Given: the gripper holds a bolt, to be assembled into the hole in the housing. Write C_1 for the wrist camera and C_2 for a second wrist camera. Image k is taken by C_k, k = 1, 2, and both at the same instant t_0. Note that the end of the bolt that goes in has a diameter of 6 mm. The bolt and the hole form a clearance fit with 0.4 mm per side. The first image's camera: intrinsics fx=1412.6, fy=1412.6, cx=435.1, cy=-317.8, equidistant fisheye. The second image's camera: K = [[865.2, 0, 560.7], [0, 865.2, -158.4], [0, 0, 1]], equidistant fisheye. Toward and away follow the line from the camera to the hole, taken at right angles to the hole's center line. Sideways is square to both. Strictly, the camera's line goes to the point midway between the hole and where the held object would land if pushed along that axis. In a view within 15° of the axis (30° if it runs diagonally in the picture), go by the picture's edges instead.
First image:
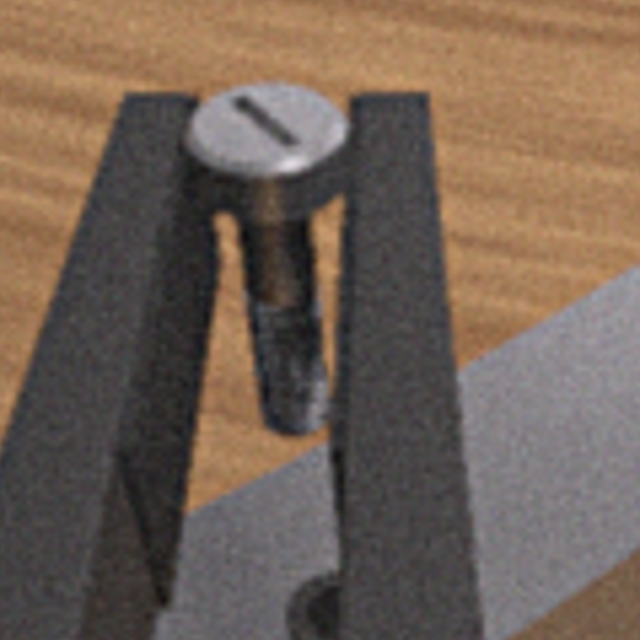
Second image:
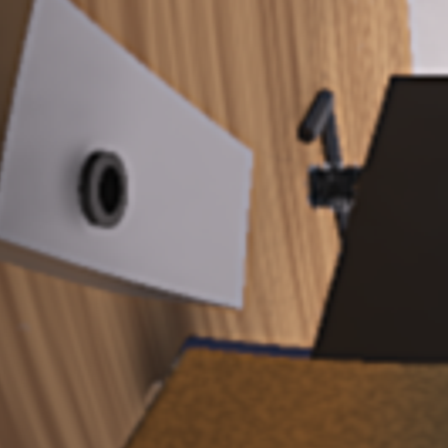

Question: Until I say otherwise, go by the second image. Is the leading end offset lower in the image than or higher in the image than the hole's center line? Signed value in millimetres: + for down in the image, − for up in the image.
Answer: -2

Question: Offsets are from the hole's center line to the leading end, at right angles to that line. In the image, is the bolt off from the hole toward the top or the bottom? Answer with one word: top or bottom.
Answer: top

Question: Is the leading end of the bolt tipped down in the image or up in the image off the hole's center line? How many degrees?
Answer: 2° down
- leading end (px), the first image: (295, 414)
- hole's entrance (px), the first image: (341, 613)
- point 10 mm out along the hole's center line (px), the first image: (334, 555)
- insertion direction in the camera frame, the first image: [0.02, 0.94, 0.33]
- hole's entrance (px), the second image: (110, 190)
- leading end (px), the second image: (311, 186)
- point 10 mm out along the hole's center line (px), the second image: (176, 196)
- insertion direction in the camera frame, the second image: [-1.00, 0.04, -0.01]
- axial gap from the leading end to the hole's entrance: 29 mm
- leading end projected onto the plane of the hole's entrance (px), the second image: (108, 172)
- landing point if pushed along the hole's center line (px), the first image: (320, 603)

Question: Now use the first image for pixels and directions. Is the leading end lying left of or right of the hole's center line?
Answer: left
